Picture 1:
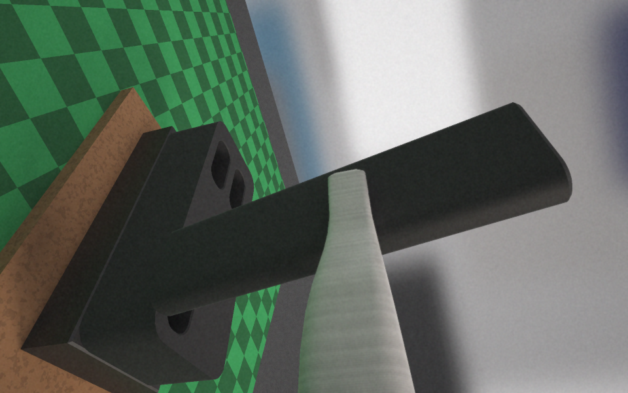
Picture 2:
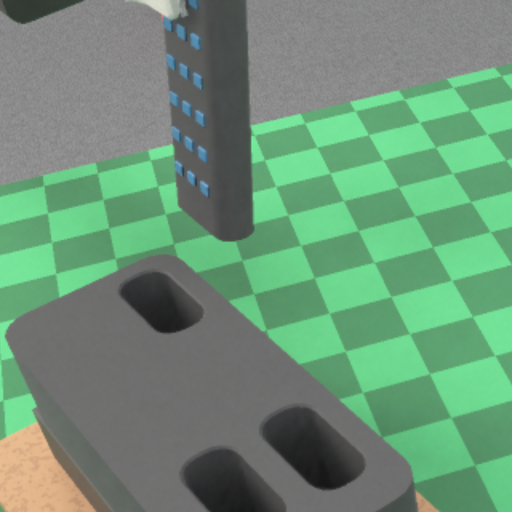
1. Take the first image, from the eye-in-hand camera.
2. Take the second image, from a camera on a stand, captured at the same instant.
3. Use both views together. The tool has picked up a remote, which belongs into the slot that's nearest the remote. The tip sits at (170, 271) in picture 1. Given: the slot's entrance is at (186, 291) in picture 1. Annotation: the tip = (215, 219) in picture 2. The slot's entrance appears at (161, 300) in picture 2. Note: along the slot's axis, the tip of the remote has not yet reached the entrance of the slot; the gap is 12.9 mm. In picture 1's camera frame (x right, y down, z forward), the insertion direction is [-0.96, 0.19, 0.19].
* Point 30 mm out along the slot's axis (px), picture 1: (244, 282)
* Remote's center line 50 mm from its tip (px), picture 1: (278, 235)
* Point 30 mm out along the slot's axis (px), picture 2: (136, 225)
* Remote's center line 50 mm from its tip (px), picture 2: (207, 77)
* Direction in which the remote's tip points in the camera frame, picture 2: [-0.07, 0.77, 0.63]
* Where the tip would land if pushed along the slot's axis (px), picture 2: (224, 251)
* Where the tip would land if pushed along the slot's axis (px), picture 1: (142, 276)
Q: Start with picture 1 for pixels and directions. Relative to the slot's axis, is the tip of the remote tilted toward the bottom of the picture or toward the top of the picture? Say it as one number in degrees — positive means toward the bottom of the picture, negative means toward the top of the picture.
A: 7
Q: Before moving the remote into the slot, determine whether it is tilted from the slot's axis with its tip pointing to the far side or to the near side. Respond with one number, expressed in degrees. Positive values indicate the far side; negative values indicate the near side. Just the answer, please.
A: 9
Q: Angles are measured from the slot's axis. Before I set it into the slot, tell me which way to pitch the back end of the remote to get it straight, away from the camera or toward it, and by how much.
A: Away from the camera by 9°
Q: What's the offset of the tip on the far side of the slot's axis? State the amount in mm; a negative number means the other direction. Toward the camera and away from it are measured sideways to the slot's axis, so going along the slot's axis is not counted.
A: -30.8
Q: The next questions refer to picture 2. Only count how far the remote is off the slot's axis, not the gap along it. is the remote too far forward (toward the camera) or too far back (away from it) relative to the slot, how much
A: too far back, 19.6 mm
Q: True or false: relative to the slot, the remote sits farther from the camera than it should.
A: True
